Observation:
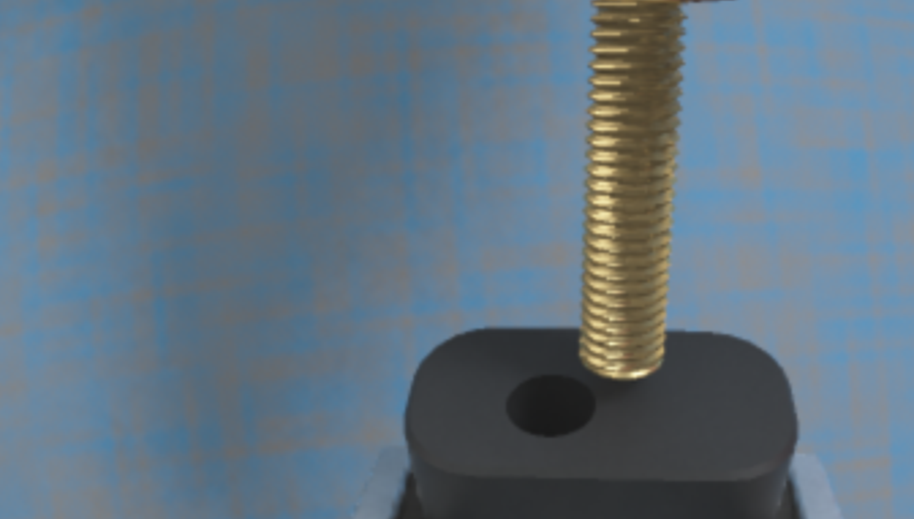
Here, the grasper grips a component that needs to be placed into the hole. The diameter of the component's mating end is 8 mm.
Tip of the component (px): (621, 359)
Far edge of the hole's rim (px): (552, 374)
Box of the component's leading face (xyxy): [580, 340, 661, 380]
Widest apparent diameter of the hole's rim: 90 px
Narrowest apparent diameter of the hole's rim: 62 px
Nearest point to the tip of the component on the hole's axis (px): (550, 384)
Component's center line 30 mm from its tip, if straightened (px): (634, 54)
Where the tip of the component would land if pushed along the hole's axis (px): (620, 379)
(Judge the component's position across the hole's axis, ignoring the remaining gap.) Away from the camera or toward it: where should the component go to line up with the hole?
Toward it
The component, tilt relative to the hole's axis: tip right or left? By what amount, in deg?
Left, 1°
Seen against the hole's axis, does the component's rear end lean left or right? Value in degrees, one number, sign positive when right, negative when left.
+1
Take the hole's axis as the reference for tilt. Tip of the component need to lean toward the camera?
No
